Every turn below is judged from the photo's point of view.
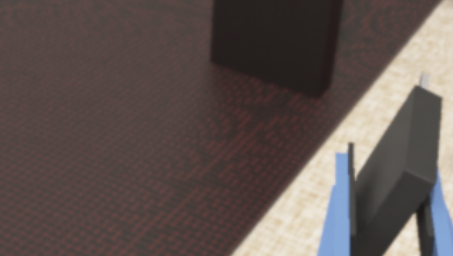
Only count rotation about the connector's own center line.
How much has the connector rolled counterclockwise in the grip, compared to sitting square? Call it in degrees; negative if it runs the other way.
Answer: -24
